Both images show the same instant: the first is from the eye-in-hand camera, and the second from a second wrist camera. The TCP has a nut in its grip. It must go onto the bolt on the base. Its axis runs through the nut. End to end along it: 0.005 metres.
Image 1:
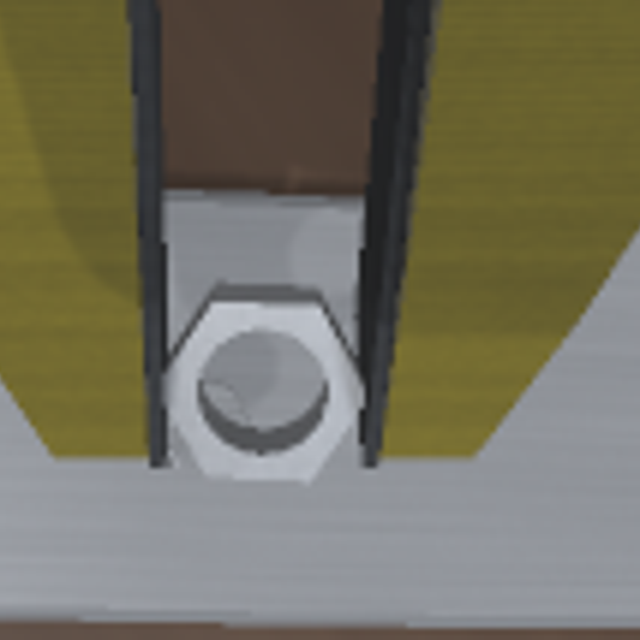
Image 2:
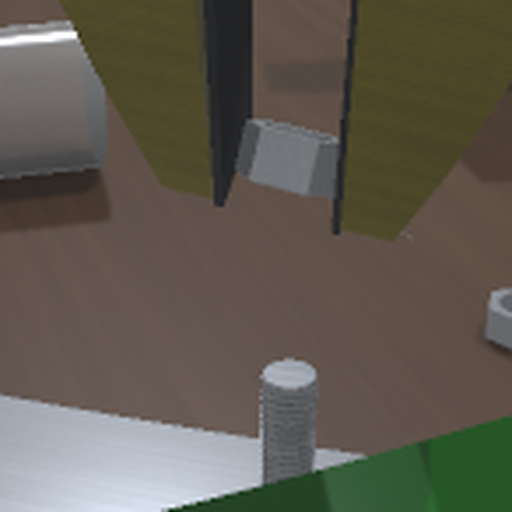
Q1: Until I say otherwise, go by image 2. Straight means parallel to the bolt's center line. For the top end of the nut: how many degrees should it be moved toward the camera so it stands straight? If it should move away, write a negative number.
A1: +15.3°
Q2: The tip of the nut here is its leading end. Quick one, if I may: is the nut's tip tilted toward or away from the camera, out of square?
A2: Toward
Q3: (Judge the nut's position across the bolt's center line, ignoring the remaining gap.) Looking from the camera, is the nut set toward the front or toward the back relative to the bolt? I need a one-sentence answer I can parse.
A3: It is set toward the front.
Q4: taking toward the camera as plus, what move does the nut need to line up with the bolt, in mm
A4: -2 mm
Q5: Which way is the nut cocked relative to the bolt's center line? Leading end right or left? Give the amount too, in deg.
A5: left, 12.6°
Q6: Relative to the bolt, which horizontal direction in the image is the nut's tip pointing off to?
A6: Left
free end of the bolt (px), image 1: (204, 422)
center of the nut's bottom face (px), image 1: (262, 368)
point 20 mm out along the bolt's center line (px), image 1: (254, 414)
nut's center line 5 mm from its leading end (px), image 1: (262, 392)
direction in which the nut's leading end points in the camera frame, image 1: [0.03, -0.28, 0.96]
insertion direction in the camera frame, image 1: [-0.14, 0.01, 0.99]
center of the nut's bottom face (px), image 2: (287, 184)
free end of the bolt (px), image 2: (289, 373)
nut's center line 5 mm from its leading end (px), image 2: (299, 133)
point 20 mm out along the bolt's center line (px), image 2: (292, 198)
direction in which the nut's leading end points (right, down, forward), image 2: [-0.23, 0.96, 0.15]
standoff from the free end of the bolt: 22 mm
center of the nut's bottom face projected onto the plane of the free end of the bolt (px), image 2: (284, 385)
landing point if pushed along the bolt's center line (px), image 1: (204, 385)
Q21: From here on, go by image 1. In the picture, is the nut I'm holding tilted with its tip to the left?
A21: No
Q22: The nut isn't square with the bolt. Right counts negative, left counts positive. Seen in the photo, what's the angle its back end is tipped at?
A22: 9.3°
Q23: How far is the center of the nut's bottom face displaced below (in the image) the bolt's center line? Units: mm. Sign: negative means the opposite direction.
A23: -2
